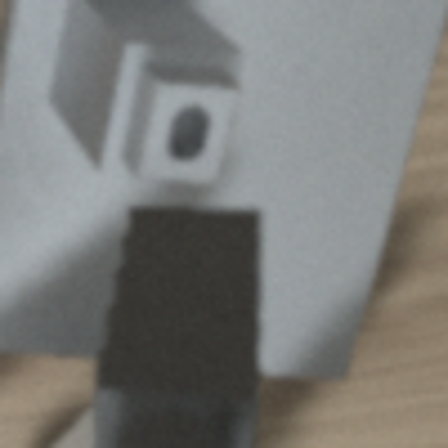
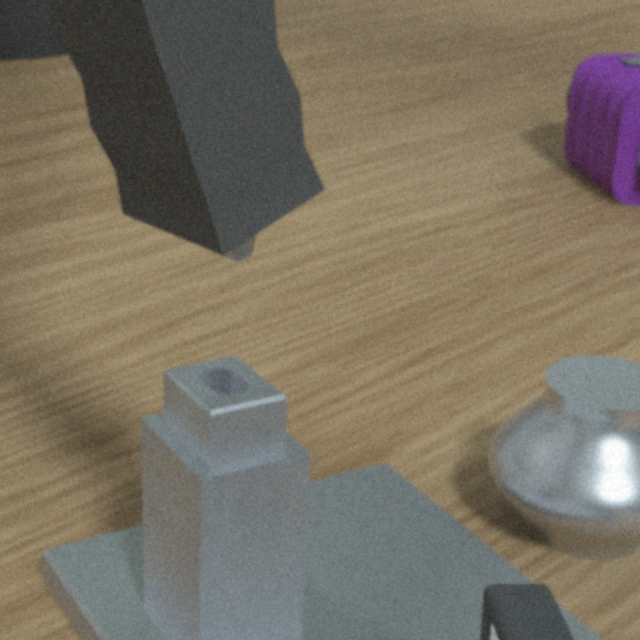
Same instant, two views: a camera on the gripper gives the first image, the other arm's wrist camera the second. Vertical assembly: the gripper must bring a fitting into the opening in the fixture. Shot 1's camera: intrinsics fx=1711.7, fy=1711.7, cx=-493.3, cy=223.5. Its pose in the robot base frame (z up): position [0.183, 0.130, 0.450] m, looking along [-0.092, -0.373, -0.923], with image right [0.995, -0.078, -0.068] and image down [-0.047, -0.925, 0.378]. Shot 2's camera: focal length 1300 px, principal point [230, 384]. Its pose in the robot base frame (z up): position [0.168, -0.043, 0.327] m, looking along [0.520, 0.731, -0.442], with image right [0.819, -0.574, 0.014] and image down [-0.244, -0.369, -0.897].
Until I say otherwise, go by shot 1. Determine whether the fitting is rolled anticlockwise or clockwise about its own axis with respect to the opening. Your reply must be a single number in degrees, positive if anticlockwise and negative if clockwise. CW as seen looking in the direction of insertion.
10
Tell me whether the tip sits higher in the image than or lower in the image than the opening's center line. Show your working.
Tip at [194, 265], opening at [188, 133]
Gap along the axis ≈ 18.5 mm
Pushed straight in, it lands at [145, 200]
Its miss has a component of 68.8 px toward the bottom of the picture
Scale that way ≈ 8.4 px/mm
Offset = 68.8 / 8.4 = 8.2 mm
So: Lower
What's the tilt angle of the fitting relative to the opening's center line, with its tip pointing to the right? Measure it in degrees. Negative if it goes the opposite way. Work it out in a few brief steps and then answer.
Tip at [194, 265]
30 mm back along its center line: [181, 385]
If it were straight, that would be at [297, 402]
The difference has a component of 111.2 px to the left
At about 11.59 px/mm, that's 111.2 / 11.59 = 9.6 mm
Its back end leans asin(9.6 / 30) = 19° that way, so its tip points to the right
So: 19
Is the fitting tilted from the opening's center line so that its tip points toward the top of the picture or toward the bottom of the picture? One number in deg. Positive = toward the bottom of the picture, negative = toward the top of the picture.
1
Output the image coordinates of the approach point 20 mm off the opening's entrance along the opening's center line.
[247, 198]
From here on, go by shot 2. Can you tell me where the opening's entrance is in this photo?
[224, 381]
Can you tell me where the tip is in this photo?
[236, 252]
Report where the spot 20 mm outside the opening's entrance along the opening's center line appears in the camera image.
[226, 208]
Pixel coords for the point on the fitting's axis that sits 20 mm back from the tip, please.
[176, 63]
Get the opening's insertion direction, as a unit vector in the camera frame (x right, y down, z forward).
[-0.01, 0.90, 0.44]
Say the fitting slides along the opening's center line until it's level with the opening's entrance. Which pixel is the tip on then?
[233, 419]
